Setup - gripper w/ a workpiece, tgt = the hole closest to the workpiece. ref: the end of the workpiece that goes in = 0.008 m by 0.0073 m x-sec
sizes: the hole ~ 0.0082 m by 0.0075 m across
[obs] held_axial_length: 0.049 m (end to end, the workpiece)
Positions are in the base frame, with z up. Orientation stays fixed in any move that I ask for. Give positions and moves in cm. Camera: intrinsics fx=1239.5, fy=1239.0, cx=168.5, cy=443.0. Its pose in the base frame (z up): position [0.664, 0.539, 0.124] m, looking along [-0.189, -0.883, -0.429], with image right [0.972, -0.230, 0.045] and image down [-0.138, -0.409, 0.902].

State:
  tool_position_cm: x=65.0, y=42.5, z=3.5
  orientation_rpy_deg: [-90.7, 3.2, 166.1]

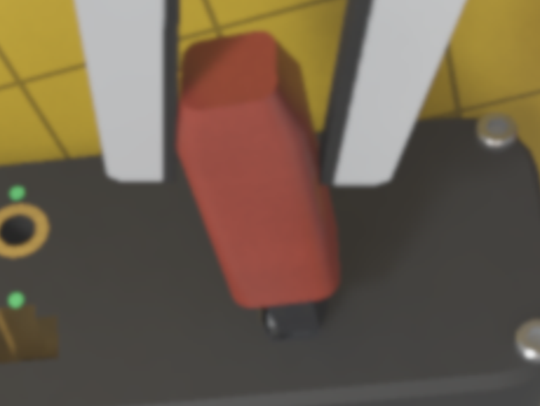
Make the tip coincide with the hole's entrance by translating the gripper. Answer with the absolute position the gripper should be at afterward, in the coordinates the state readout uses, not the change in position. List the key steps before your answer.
Now at x=65.0, y=42.5, z=3.5
Move by x=-0.1, y=-0.1, z=0.0
x: 65.0 - 0.1 = 64.9
y: 42.5 - 0.1 = 42.4
z: 3.5 + 0.0 = 3.5
Answer: x=64.9, y=42.4, z=3.5

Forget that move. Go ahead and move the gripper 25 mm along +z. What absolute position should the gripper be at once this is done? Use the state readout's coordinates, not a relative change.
x=65.0, y=42.5, z=6.0

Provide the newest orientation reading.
[-90.7, 3.2, 166.1]
